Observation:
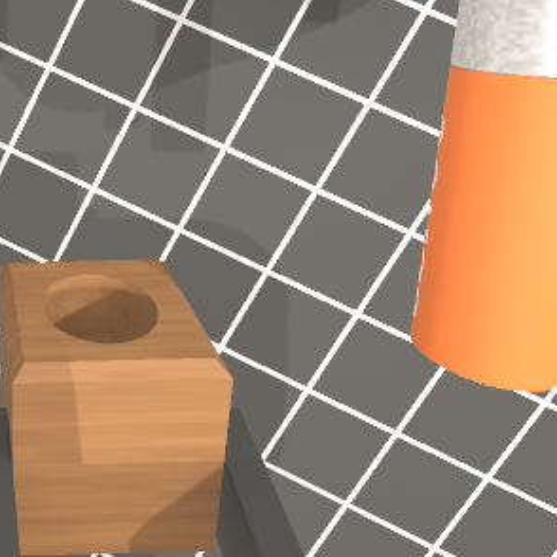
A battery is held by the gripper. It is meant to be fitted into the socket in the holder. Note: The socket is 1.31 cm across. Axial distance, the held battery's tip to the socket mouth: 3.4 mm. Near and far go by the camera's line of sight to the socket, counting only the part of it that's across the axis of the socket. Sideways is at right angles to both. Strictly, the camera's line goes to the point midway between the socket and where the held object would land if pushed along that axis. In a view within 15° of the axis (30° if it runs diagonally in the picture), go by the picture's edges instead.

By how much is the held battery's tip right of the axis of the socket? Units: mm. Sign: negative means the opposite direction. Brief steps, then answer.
Tip at (480, 357), socket at (98, 306)
Gap along the axis ≈ 3.4 mm
Pushed straight in, it lands at (473, 389)
Its miss has a component of 380.7 px right
Scale that way ≈ 11.07 px/mm
Offset = 380.7 / 11.07 = 34.4 mm
Answer: 34.4
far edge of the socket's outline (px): (114, 277)
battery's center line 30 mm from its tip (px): (538, 26)
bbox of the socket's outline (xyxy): [41, 274, 157, 343]
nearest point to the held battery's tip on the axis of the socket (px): (99, 280)
